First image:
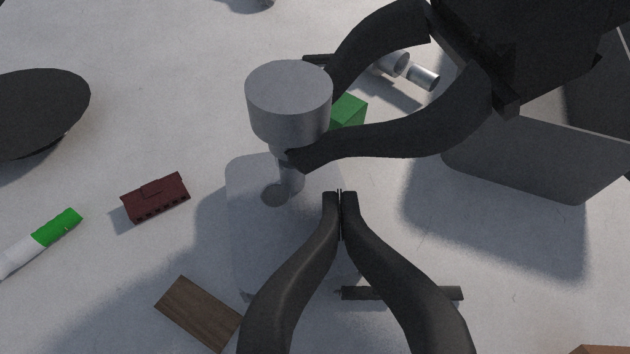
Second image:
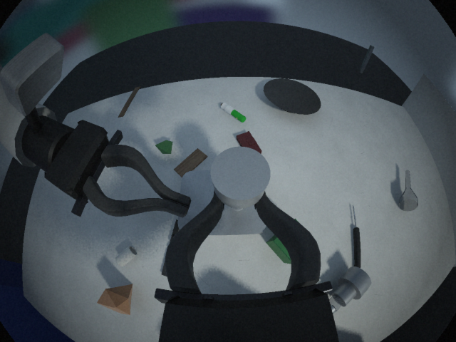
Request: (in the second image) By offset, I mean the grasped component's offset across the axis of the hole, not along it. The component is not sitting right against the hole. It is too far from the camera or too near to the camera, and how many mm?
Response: Too near to the camera, by 12.3 mm.
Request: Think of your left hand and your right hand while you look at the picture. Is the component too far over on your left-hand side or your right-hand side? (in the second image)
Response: It's too far over on the right-hand side.
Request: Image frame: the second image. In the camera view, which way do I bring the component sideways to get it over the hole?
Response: To the left
